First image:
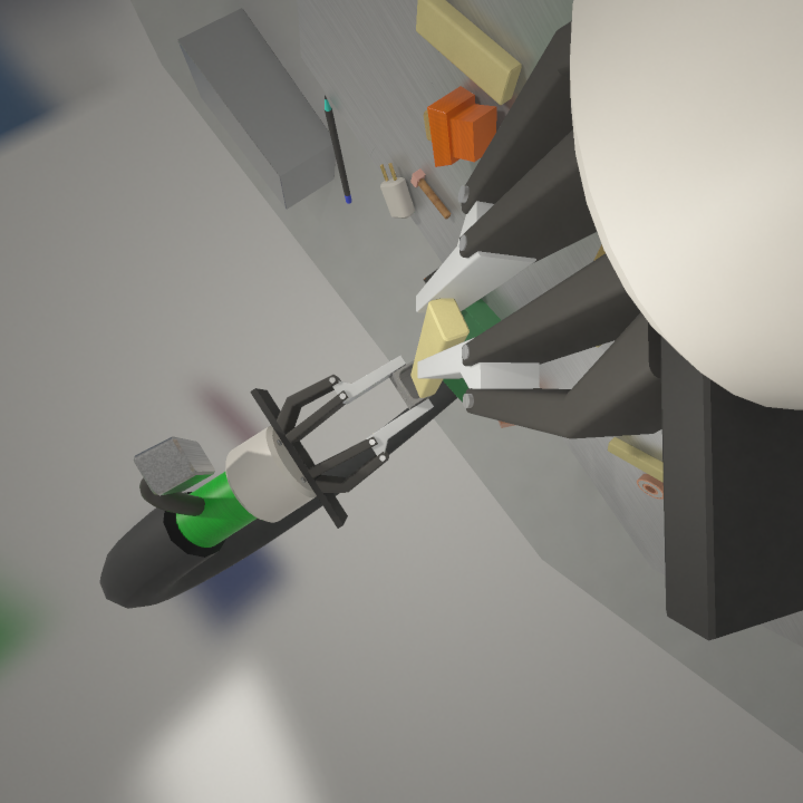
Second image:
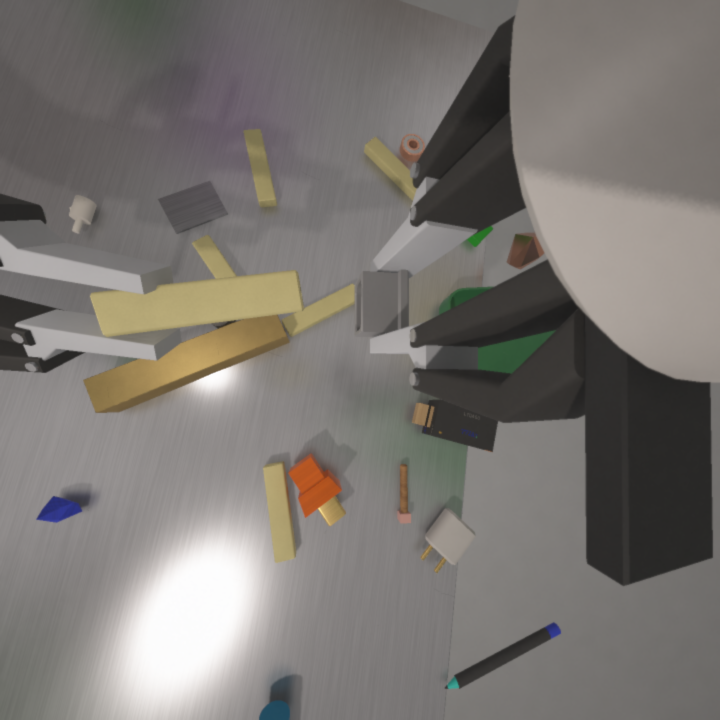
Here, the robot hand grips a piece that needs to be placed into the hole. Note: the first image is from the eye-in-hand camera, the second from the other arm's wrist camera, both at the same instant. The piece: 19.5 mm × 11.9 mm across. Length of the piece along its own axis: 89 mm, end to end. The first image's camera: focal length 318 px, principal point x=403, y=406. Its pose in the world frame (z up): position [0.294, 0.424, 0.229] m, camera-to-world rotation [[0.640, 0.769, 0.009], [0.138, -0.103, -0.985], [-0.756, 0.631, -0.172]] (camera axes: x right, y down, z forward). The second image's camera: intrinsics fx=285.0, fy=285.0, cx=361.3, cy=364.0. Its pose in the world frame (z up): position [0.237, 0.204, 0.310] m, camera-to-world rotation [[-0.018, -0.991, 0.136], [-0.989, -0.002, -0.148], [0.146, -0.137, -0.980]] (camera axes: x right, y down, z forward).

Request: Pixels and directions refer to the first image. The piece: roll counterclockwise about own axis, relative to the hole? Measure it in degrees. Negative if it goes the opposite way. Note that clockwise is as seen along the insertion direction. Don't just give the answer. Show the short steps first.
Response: Across its tip, its midline runs from x=416, y=386 to x=430, y=381
Matched to the hole, that would run from x=417, y=387 to x=429, y=379
So it's rolled about 13° clockwise
Answer: -13

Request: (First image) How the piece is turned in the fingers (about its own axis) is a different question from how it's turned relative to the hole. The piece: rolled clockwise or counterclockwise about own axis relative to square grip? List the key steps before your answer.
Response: Across its tip, its midline runs from x=416, y=386 to x=430, y=381
Square in the fingers, that would run from x=415, y=383 to x=430, y=383
So it's rolled about 19° counterclockwise
Answer: counterclockwise

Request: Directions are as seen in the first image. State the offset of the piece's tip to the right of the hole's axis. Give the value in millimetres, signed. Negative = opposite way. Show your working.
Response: Tip at x=423, y=383, hole at x=415, y=381
Gap along the axis ≈ 29.1 mm
Pushed straight in, it lands at x=416, y=389
Its miss has a component of 1.2 px right
Scale that way ≈ 1.28 px/mm
Offset = 1.2 / 1.28 = 0.9 mm
Answer: +0.9

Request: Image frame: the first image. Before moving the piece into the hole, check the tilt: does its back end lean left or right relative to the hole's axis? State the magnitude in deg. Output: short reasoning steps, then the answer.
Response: Tip at x=423, y=383
50 mm back along its center line: x=434, y=354
If it were straight, that would be at x=439, y=369
The difference has a component of 4.2 px left
At about 1.86 px/mm, that's 4.2 / 1.86 = 2.3 mm
Its back end leans asin(2.3 / 50) = 3° that way, so its tip points right
Answer: left, 3°

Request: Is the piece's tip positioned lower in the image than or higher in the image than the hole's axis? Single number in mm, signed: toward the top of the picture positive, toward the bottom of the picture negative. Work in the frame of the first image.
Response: -6.1

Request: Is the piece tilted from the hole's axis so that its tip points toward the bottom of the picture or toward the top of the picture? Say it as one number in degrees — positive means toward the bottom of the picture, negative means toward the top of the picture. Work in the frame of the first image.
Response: +10

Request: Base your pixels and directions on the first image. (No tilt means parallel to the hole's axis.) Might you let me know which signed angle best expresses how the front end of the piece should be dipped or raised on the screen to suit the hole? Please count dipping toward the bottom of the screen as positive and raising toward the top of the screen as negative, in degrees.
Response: -10°
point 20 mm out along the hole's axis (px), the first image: x=419, y=377
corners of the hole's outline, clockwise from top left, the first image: x=397, y=373, x=416, y=362, x=433, y=388, x=415, y=400
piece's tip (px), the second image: x=301, y=290
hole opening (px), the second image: x=357, y=306
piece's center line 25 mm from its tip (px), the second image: x=249, y=297
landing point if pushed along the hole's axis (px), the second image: x=358, y=294

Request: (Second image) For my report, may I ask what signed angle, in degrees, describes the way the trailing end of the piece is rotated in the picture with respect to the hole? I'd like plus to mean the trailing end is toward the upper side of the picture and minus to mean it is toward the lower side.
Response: -10°

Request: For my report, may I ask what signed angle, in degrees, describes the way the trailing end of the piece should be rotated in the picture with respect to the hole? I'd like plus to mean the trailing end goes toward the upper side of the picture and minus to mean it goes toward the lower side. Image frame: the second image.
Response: +10°
